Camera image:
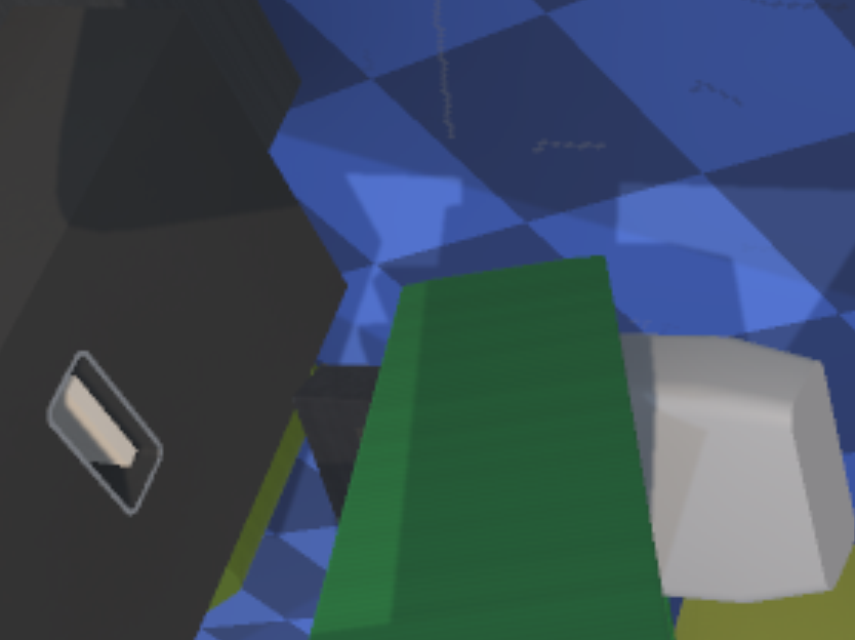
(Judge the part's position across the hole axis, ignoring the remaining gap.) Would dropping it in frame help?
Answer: Yes
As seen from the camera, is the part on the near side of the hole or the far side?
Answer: far
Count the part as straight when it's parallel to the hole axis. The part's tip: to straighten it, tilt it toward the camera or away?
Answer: Toward, by 5°.
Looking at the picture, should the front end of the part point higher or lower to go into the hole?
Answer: higher
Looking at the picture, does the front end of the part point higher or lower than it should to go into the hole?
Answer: lower
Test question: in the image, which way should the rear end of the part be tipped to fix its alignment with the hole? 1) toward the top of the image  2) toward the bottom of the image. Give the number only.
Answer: 2
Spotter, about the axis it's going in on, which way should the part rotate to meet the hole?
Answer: Counterclockwise
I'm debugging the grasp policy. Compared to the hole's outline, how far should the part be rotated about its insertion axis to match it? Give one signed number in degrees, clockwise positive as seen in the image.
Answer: -21°
